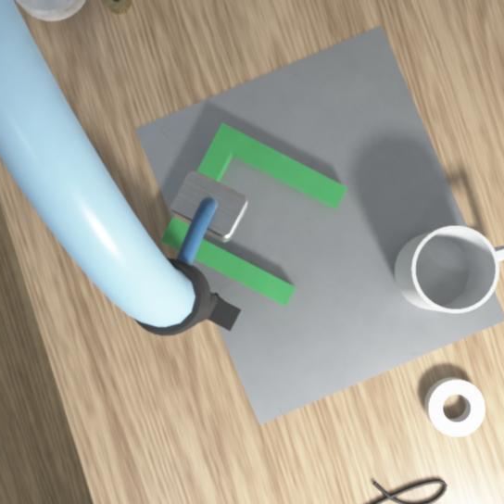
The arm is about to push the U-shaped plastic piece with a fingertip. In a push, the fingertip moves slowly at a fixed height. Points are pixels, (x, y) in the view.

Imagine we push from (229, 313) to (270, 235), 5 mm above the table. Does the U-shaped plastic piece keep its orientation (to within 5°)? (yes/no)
no
